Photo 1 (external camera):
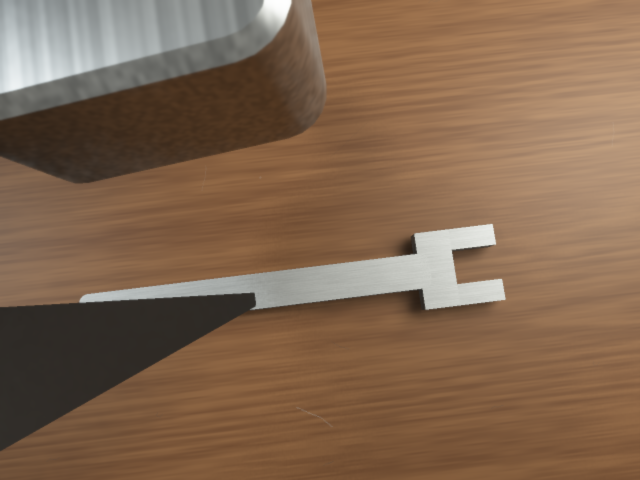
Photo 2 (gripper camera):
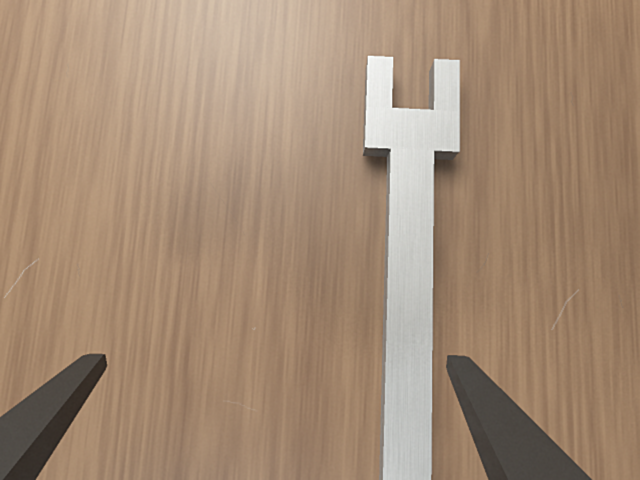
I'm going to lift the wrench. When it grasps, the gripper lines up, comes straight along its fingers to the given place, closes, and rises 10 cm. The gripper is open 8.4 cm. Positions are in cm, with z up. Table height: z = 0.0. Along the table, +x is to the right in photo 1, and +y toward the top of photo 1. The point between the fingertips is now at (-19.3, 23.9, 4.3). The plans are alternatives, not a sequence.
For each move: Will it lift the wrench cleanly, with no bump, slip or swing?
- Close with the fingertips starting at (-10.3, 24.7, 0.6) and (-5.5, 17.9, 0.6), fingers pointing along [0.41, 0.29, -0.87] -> No.
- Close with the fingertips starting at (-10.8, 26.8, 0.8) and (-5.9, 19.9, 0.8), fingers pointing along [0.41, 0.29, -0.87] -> No.
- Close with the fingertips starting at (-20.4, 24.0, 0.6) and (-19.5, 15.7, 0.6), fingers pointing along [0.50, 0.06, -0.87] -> Yes.
